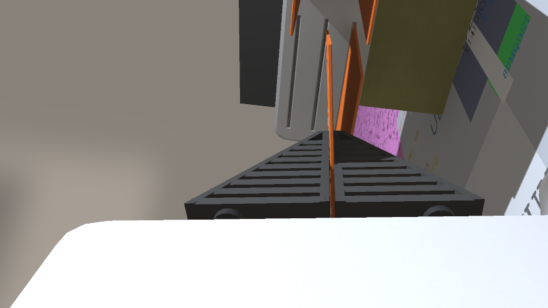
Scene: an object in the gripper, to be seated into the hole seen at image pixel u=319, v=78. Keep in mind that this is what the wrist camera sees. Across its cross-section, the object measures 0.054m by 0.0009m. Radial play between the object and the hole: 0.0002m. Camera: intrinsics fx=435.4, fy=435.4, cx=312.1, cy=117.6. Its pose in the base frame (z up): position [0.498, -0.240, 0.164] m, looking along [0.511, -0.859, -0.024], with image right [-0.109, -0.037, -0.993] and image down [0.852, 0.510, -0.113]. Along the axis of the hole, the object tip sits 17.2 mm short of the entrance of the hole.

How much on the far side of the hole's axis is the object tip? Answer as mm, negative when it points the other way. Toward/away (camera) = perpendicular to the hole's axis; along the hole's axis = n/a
-0.2

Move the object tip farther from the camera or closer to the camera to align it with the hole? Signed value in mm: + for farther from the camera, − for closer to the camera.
0.2

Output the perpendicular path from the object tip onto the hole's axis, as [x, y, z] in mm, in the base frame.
[0.6, 0.0, 4.2]

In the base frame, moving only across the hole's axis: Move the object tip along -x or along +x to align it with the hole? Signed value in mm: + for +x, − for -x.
0.6

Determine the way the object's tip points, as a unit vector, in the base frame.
[0.30, -0.95, -0.02]

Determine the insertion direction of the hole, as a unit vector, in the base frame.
[0.00, -1.00, 0.00]

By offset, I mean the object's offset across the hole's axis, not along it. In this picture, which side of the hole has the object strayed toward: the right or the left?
It has strayed toward the right.

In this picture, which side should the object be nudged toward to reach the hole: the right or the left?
It should be nudged toward the left.

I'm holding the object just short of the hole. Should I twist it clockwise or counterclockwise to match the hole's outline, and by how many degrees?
Clockwise, 9 degrees.

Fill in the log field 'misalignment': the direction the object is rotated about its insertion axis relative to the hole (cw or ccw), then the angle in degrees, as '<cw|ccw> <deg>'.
ccw 9

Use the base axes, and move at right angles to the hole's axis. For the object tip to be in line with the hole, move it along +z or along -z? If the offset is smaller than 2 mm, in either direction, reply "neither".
+z

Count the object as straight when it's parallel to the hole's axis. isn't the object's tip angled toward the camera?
no

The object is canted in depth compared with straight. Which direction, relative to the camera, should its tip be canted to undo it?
Toward the camera
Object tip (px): x=328, y=96
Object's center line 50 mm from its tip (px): x=330, y=128
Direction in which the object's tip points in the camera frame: [0.03, -0.23, 0.97]
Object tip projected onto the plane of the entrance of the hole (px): x=328, y=78
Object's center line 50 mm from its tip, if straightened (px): x=327, y=172
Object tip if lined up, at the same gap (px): x=318, y=97
